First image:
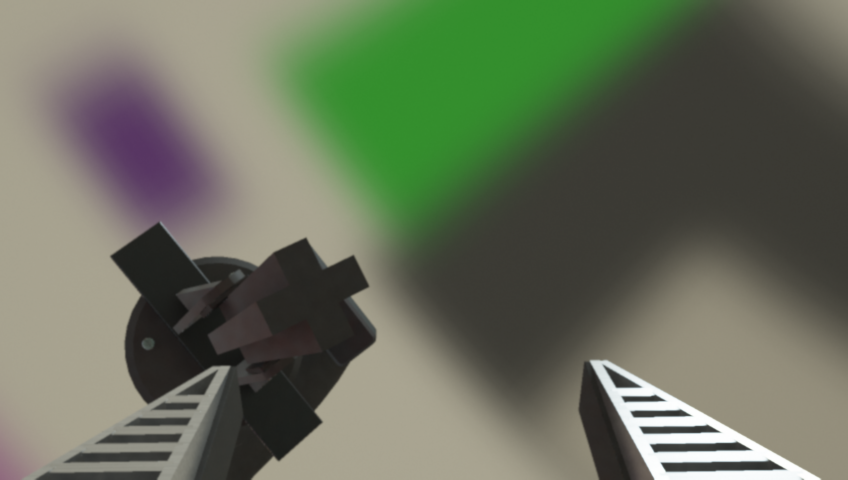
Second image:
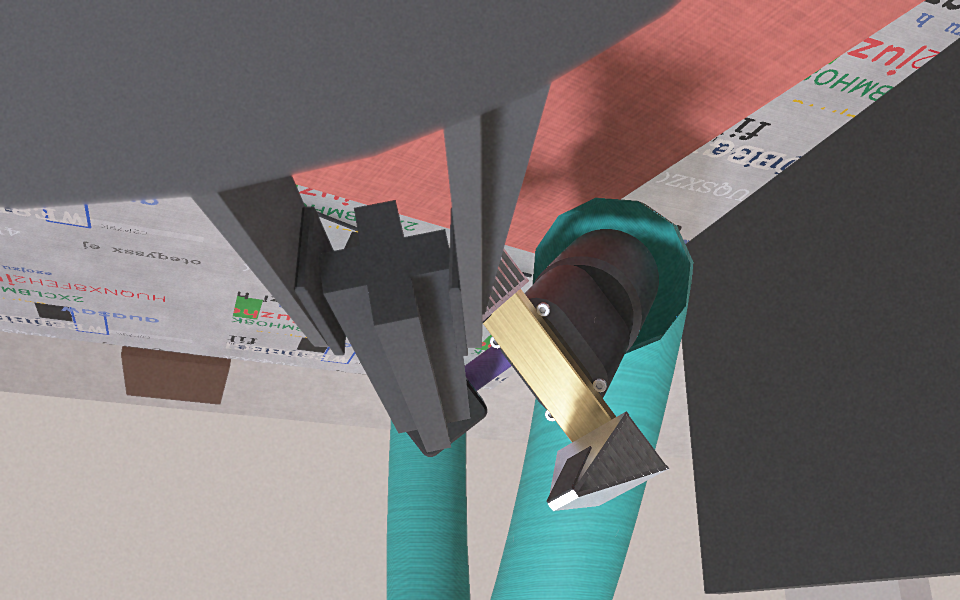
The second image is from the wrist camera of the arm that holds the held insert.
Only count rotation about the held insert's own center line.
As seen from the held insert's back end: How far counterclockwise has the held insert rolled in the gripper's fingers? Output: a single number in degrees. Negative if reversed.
13
